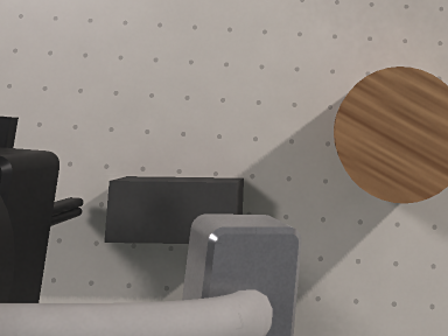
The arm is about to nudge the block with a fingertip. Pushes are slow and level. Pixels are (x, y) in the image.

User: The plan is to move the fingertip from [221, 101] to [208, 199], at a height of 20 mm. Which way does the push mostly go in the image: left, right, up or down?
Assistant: down

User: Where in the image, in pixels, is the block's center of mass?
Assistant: [177, 208]

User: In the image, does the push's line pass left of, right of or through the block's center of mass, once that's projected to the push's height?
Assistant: Right of it

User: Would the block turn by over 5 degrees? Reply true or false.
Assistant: true
